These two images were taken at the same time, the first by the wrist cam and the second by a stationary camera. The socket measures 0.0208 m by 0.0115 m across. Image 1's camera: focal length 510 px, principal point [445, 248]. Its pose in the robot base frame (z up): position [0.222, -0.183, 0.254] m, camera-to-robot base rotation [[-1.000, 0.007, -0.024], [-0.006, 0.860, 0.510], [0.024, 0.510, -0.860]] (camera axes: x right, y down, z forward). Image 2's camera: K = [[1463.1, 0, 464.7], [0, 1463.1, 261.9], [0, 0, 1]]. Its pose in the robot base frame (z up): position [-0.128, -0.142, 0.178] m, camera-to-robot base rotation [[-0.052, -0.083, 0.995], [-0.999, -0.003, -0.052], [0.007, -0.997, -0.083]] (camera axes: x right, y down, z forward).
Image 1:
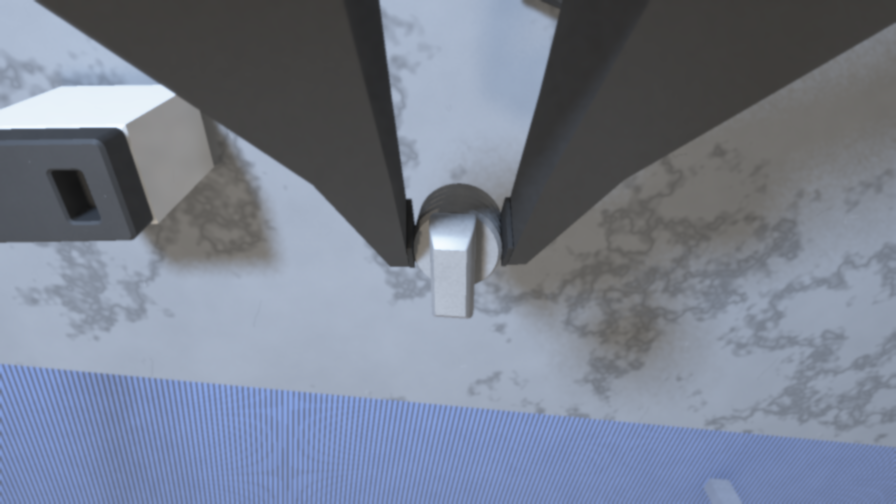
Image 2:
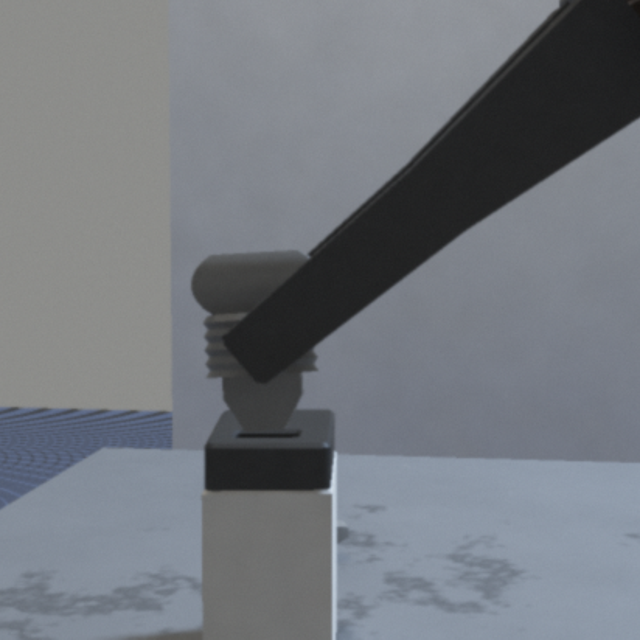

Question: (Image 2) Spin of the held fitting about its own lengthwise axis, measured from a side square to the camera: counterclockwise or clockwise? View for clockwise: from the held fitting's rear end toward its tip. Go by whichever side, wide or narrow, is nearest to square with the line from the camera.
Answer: Clockwise
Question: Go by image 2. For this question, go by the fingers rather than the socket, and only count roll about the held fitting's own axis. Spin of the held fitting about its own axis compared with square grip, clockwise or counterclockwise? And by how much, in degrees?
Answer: 0 degrees
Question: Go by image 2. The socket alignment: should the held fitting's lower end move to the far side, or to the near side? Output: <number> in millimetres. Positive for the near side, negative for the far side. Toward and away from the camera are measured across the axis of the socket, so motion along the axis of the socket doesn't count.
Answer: -141.5
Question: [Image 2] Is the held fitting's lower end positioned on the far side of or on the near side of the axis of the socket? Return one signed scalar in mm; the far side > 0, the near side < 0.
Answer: -141.5
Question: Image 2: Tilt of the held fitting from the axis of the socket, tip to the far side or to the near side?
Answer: Near side
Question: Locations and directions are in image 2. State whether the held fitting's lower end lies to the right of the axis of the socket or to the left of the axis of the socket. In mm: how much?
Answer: 0.4 mm left
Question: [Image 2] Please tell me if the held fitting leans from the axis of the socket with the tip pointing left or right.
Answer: Right
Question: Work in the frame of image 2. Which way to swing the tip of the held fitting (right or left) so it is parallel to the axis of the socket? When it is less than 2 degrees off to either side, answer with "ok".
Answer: Left
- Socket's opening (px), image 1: [75, 197]
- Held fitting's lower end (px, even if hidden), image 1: [463, 202]
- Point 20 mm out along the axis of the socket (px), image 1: [39, 222]
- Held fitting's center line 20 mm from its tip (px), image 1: [458, 236]
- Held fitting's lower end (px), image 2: [265, 430]
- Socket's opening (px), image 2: [267, 433]
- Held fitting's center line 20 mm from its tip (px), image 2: [260, 345]
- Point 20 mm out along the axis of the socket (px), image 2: [266, 374]
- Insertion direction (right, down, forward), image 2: [-0.01, 1.00, 0.08]
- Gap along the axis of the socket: 29.3 mm
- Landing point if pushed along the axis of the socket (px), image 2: [266, 552]
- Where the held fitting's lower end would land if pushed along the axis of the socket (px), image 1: [459, 167]
